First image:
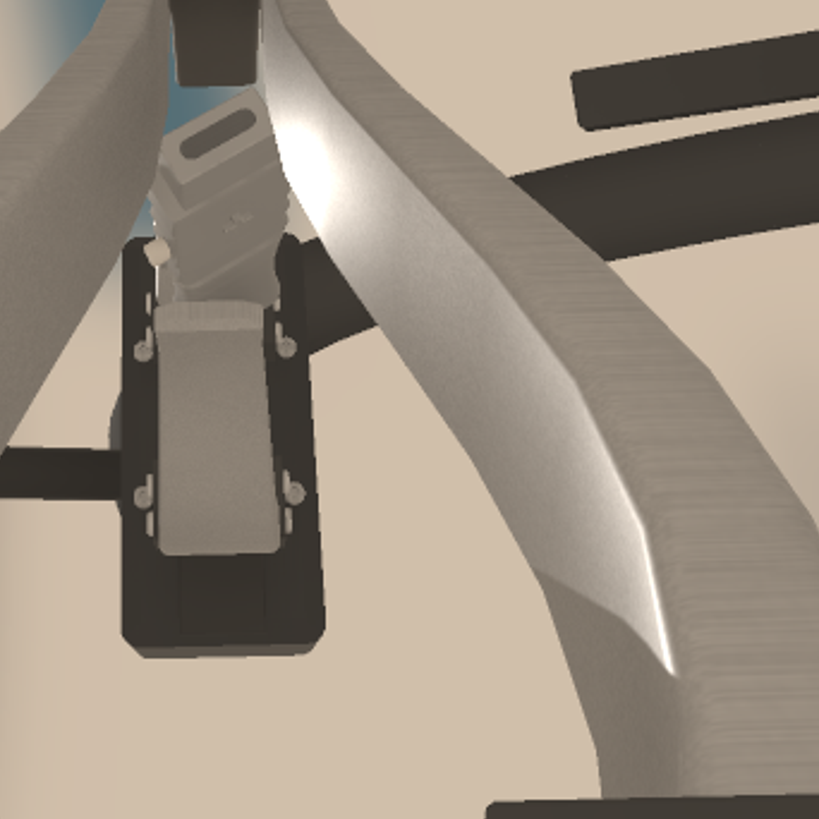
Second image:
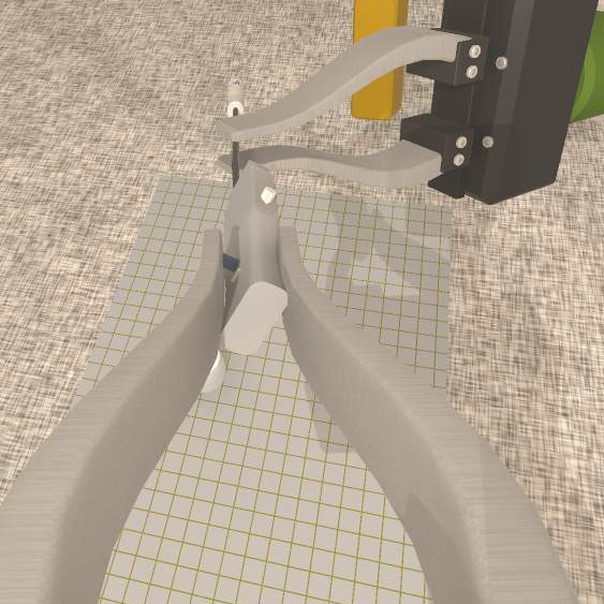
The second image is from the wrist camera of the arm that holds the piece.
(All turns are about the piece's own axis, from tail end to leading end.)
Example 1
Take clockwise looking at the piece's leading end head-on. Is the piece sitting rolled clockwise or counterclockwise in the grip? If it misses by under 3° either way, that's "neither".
counterclockwise
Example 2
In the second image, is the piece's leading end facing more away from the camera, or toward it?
away
